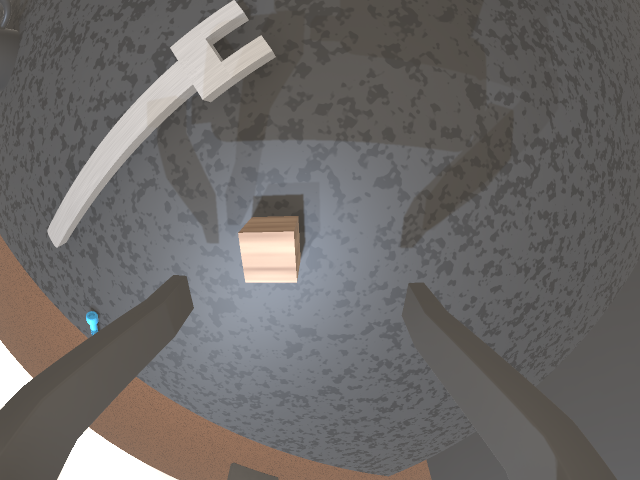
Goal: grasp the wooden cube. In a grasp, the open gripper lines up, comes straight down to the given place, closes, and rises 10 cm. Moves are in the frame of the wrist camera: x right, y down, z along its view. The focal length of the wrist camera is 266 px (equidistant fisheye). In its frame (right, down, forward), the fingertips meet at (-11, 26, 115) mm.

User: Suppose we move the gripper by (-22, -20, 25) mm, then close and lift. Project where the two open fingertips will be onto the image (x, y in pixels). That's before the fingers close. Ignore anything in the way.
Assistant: (176, 249) and (352, 255)

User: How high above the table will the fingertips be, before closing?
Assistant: 13 mm

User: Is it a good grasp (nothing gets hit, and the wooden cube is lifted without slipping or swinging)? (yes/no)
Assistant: yes

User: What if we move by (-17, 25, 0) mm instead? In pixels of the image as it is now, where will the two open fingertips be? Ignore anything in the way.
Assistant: (166, 337) and (366, 352)
